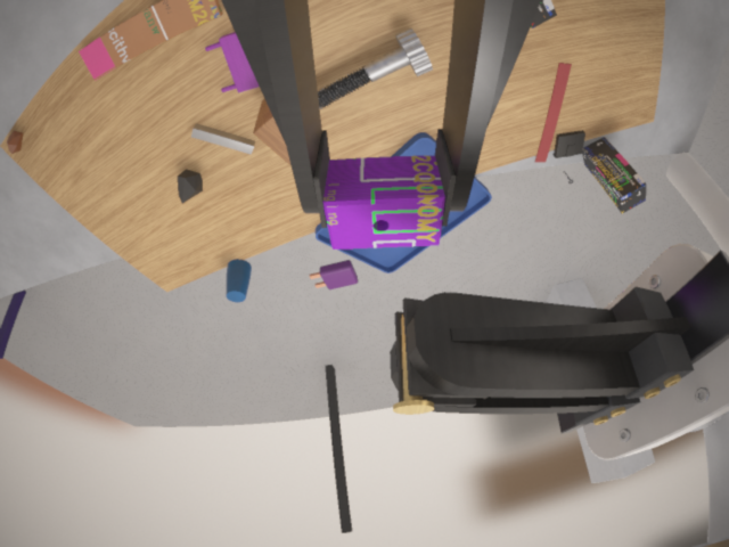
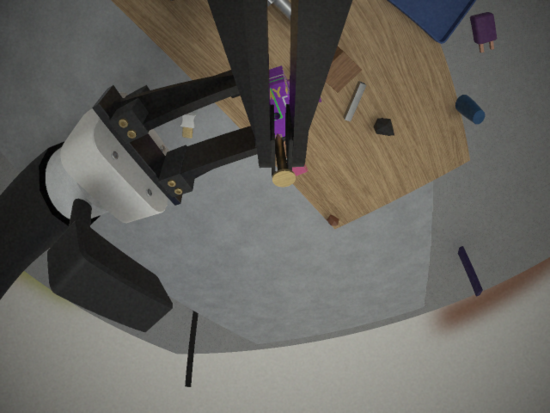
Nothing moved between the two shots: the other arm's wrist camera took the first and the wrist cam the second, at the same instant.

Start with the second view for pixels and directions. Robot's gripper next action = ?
Tilt the held nail's rear end 2 deg left, pivoting on its leading end. Move the held nail 6.2 mm away from the camera. Then push it straight in.
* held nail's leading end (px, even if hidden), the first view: [408, 298]
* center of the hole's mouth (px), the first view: [381, 225]
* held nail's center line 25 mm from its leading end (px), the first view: [413, 402]
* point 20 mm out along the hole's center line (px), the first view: [382, 285]
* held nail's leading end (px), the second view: [277, 133]
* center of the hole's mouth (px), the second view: [276, 116]
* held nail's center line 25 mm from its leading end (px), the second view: [283, 175]
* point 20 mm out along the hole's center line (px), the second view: [277, 140]
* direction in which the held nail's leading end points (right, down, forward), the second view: [-0.09, -0.78, 0.62]
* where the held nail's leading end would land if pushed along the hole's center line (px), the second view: [275, 105]
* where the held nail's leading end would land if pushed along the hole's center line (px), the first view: [402, 229]
